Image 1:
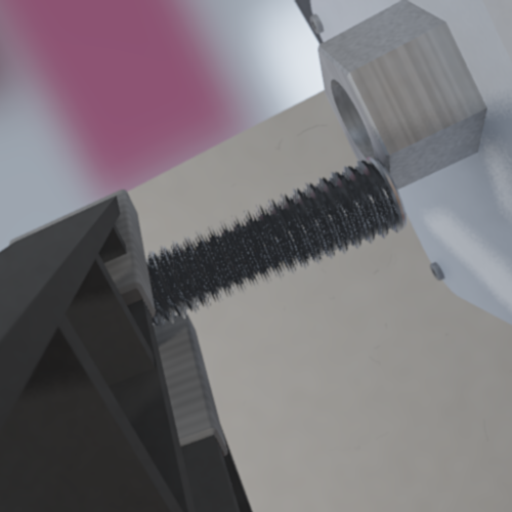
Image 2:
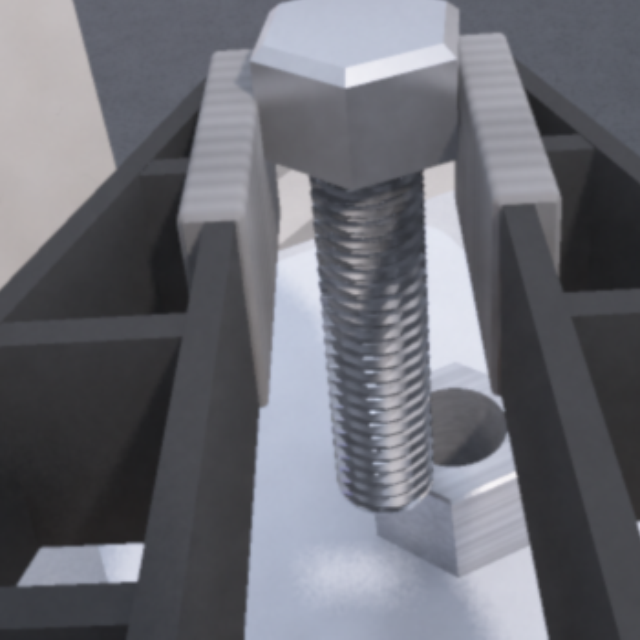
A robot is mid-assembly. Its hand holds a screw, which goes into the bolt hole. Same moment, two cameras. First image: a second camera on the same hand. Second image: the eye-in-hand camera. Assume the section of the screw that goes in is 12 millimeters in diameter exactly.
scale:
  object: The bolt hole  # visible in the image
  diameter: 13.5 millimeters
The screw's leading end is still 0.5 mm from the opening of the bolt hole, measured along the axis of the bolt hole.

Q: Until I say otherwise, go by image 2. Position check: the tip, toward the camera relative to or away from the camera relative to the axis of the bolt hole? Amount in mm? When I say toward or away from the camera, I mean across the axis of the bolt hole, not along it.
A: 8 mm toward
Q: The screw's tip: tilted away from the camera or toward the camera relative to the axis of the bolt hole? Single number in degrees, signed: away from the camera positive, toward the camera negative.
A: 0
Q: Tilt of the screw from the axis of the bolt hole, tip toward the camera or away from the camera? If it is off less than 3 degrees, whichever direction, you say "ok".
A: ok
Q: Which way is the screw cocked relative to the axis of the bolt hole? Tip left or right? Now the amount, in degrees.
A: 3 degrees left
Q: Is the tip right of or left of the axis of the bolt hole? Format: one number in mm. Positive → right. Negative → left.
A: -9
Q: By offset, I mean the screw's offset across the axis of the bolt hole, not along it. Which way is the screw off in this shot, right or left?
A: It's off to the left.
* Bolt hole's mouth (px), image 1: (352, 120)
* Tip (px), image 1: (388, 191)
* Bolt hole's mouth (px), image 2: (453, 425)
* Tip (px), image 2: (385, 478)
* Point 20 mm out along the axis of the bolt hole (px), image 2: (441, 300)
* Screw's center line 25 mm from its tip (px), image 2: (374, 315)
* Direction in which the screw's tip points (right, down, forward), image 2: [0.08, 0.87, 0.48]
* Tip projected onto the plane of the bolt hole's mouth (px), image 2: (385, 480)
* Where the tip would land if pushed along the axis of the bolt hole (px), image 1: (391, 190)
